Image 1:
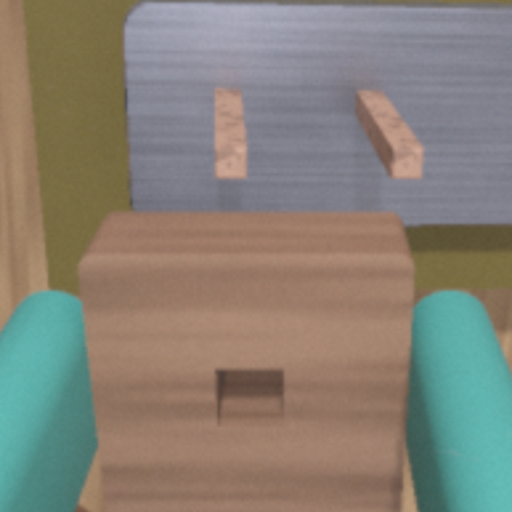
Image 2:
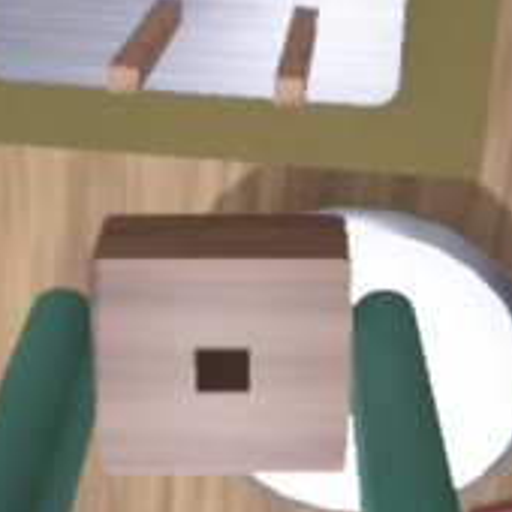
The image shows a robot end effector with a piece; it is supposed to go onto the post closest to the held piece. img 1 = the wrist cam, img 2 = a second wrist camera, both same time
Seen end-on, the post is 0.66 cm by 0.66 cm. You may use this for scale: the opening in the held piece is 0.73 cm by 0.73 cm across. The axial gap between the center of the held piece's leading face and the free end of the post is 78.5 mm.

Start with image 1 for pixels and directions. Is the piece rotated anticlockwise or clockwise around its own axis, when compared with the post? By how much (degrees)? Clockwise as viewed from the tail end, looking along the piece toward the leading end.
2° anticlockwise
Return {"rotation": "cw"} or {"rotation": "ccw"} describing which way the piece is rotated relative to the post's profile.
{"rotation": "ccw"}
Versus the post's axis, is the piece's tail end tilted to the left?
yes
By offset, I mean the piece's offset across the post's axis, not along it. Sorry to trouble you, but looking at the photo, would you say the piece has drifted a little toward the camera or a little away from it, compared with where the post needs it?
toward
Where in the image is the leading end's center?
(256, 342)
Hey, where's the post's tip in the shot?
(230, 164)
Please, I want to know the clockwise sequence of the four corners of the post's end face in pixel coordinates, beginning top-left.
(217, 151), (244, 151), (244, 177), (217, 177)
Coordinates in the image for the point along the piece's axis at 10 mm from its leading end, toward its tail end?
(251, 389)
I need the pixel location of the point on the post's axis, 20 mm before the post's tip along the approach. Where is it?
(232, 198)
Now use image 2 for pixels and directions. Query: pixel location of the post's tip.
(289, 91)
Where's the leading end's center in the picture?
(227, 318)
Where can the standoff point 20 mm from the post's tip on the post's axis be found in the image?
(280, 129)
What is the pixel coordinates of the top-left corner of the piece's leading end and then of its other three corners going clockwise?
(102, 213), (347, 213), (342, 415), (115, 415)
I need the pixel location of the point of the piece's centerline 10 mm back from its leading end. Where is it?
(223, 362)
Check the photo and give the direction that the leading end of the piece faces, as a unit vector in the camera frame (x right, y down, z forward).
[0.00, -0.32, 0.95]
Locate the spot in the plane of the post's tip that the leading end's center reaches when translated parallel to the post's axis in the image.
(279, 105)
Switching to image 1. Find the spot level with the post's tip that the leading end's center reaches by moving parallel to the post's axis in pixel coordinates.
(240, 147)
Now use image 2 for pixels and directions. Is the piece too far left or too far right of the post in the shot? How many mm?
Left, 1.2 mm
